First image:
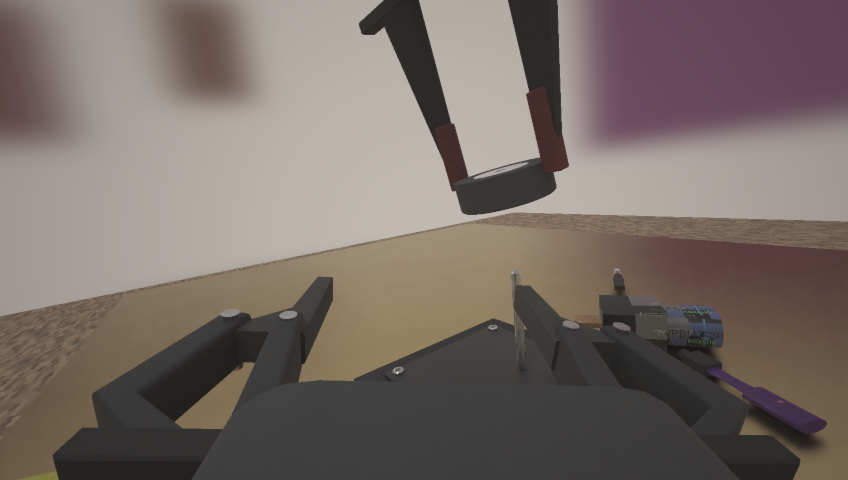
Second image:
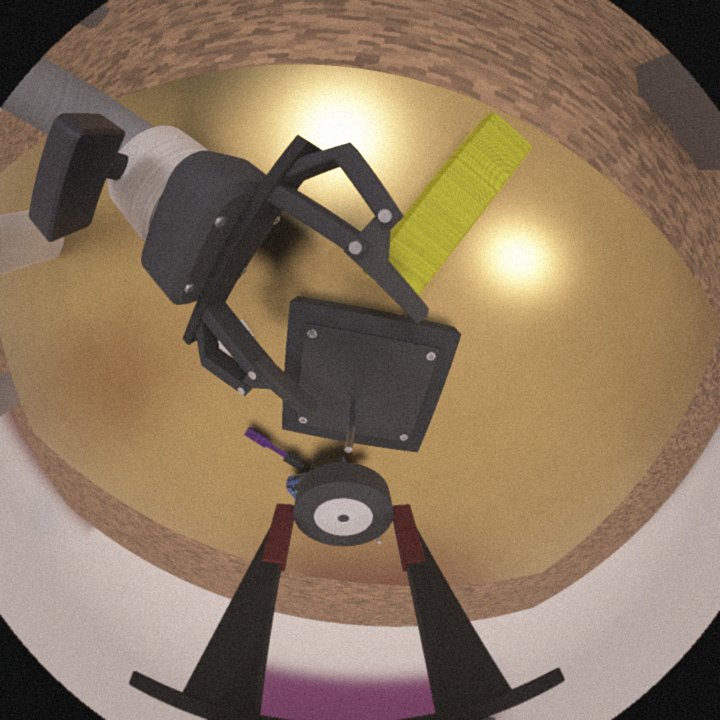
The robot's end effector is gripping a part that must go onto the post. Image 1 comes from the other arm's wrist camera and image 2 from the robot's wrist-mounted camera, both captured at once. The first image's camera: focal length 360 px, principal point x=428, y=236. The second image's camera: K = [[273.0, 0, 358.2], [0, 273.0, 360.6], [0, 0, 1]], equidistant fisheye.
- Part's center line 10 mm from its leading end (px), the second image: x=343, y=512

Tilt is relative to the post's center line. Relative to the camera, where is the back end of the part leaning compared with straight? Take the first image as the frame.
Toward the camera

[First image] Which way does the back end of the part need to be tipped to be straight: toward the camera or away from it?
The back end needs to be tipped away from the camera.
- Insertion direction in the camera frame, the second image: [0.05, -0.41, 0.91]
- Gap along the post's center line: 3.30 cm
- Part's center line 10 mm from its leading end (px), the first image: x=502, y=178
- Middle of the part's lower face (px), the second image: x=343, y=496

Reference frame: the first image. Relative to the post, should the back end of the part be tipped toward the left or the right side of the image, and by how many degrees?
Toward the right side, 9.4 degrees

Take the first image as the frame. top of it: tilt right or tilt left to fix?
right
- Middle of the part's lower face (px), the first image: x=507, y=200

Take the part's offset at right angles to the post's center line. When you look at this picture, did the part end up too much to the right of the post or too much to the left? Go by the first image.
left

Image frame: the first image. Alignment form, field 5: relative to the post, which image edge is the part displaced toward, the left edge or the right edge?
Left edge
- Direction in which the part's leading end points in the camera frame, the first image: [0.29, 0.94, 0.20]
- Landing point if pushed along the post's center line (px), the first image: x=513, y=271
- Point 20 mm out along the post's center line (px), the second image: x=345, y=477
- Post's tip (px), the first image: x=514, y=270
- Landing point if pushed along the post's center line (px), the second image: x=348, y=449
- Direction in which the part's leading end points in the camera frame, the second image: [-0.05, -0.27, 0.96]
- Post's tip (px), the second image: x=348, y=451

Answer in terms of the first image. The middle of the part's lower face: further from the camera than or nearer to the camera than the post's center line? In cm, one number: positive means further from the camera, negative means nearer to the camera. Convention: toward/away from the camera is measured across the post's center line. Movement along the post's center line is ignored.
-0.09

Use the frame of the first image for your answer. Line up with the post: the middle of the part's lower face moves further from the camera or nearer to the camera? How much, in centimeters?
Further, 0.09 cm
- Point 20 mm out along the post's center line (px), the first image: x=511, y=228
